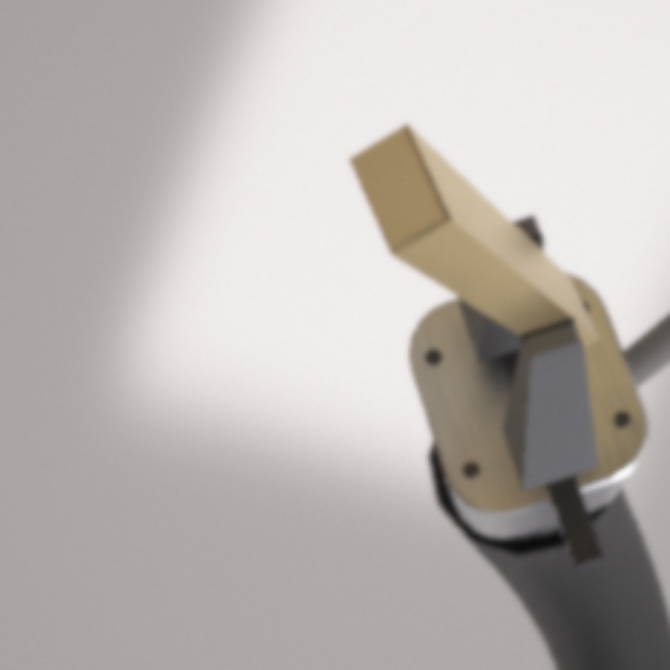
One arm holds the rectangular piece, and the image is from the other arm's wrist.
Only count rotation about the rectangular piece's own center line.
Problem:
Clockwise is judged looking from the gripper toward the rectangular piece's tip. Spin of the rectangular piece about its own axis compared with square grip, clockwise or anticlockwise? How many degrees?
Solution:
5° clockwise
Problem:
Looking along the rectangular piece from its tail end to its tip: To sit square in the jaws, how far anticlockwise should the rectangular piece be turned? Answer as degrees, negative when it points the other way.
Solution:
5
